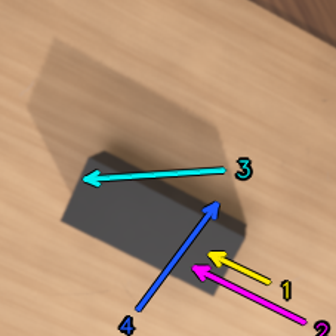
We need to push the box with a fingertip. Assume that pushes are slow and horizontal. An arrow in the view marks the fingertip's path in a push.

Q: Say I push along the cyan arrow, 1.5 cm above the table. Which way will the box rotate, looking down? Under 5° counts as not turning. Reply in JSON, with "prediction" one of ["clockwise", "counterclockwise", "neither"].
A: {"prediction": "counterclockwise"}
